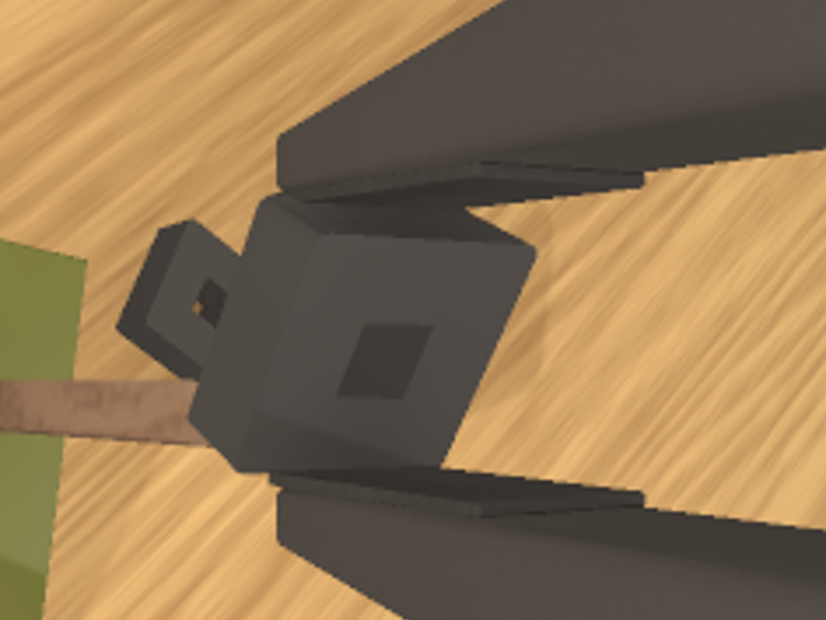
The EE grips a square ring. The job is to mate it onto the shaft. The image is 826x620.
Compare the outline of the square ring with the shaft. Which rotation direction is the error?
Counterclockwise
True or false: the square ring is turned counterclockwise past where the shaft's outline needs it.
True
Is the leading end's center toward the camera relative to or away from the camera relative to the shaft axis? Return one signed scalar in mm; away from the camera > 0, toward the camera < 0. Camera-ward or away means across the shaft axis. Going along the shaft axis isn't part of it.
-1.8
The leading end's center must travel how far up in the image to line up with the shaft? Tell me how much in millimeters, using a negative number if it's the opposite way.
-9.4
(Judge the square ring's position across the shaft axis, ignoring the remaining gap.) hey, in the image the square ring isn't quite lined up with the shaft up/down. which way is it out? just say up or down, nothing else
up
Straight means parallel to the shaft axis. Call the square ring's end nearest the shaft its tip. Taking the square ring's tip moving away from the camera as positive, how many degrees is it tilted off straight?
7°
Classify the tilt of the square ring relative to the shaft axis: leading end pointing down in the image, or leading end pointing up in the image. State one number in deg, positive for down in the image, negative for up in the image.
-29
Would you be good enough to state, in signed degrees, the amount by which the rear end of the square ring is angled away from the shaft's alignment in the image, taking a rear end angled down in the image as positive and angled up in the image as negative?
+29°
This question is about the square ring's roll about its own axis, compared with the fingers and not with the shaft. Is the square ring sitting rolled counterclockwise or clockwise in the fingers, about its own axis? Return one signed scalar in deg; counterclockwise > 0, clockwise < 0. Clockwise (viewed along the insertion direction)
-1
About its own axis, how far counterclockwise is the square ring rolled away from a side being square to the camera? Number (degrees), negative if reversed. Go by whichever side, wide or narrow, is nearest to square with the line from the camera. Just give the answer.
27
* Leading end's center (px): (324, 317)
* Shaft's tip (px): (207, 414)
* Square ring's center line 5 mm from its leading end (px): (359, 342)
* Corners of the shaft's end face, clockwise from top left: (187, 379), (234, 389), (227, 449), (180, 440)
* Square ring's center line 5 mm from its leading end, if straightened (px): (369, 314)
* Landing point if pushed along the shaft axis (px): (192, 325)
